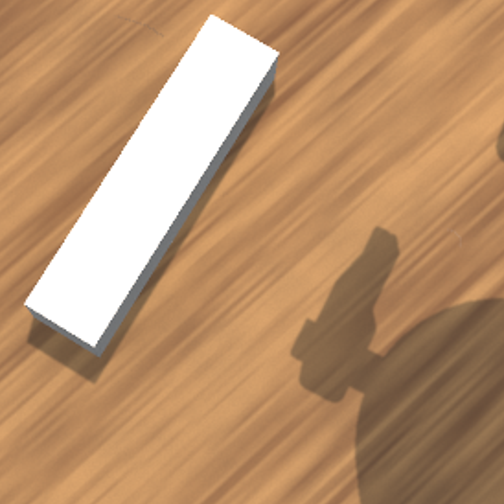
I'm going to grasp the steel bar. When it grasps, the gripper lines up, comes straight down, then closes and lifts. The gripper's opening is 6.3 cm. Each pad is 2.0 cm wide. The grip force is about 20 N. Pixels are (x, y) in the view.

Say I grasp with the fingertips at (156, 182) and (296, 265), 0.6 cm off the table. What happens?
A finger hits the steel bar on the way in.
